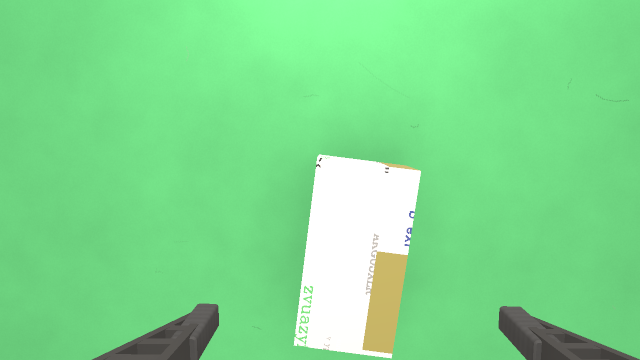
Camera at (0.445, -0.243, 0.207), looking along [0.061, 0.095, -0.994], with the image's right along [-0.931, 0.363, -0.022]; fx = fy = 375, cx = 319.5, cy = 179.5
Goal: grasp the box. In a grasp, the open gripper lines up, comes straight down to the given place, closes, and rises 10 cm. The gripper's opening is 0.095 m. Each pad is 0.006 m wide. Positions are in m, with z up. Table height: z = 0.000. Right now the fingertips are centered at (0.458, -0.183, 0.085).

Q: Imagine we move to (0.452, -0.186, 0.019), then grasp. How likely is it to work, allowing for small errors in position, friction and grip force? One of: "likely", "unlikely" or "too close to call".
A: likely

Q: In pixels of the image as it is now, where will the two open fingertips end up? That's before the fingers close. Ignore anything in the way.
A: (264, 246) and (450, 247)

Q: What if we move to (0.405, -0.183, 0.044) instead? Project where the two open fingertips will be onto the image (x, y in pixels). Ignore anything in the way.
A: (356, 231) and (573, 232)

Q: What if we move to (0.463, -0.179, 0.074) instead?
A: (219, 314) and (475, 316)
